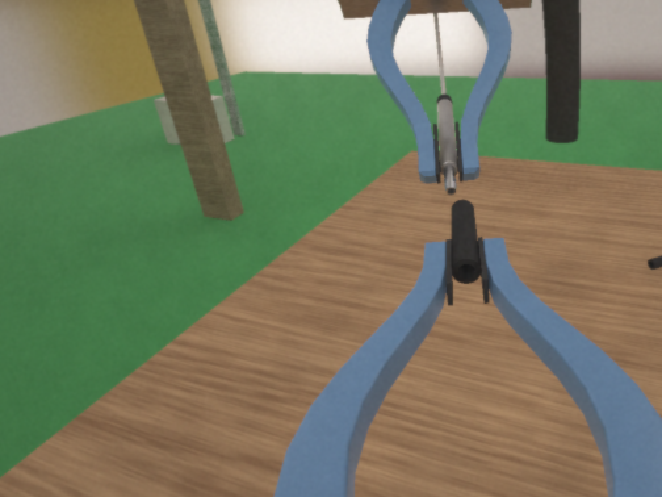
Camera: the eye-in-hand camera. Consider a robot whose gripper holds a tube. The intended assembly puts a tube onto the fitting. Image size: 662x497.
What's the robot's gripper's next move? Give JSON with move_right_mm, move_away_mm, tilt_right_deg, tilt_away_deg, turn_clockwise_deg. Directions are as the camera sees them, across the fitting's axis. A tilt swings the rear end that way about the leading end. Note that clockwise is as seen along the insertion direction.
{"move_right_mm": -4.5, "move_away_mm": -6.6, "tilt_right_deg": 1, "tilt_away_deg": 11, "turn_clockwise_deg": 0}
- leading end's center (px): [462, 209]
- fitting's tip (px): [450, 191]
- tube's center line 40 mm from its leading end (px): [465, 257]
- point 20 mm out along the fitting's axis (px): [452, 218]
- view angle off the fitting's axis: 34 deg
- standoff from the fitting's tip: 5.6 mm
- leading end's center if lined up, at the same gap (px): [451, 198]
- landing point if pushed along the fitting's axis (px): [461, 202]
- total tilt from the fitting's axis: 11 deg
